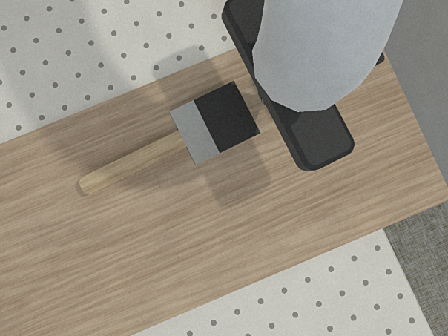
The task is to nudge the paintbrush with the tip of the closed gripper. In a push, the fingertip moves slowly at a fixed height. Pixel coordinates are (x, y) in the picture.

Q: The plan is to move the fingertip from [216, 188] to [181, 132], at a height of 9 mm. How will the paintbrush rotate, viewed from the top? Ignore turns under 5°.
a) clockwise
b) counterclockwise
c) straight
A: c
